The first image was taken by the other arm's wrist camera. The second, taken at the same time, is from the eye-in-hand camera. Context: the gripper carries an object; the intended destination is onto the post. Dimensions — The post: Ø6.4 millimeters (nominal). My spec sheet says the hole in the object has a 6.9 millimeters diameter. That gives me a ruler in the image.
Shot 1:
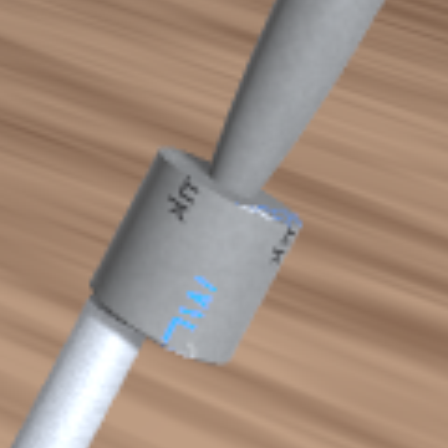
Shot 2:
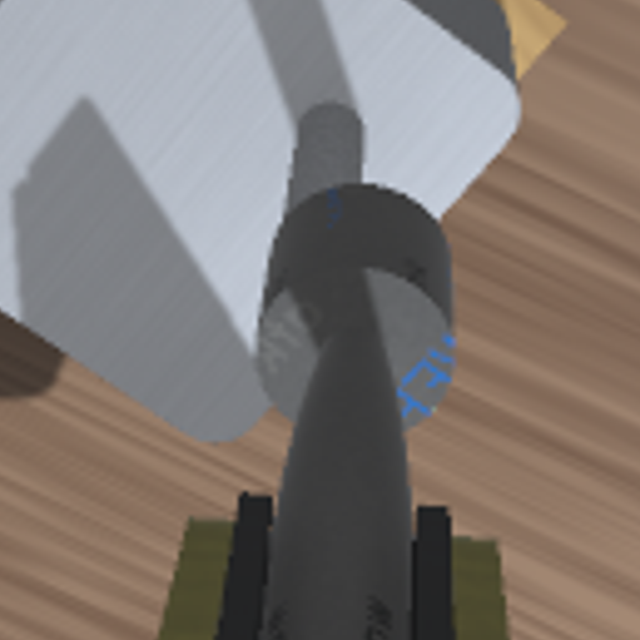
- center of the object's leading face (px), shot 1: (158, 322)
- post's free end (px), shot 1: (119, 312)
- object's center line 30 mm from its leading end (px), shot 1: (306, 42)
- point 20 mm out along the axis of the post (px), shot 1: (216, 127)
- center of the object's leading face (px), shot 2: (360, 265)
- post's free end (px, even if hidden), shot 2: (317, 251)
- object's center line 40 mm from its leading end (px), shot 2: (340, 563)
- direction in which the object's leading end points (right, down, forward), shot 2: [0.06, -0.41, 0.91]
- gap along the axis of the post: 1.0 mm
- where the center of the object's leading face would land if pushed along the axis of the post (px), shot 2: (360, 259)
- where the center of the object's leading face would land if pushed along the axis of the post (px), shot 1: (153, 331)
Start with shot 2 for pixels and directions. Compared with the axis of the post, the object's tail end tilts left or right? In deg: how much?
0°
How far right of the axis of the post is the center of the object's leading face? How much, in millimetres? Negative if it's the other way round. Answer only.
3.5
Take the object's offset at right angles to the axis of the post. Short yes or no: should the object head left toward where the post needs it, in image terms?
Yes
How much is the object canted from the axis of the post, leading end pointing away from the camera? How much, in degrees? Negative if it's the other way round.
-1
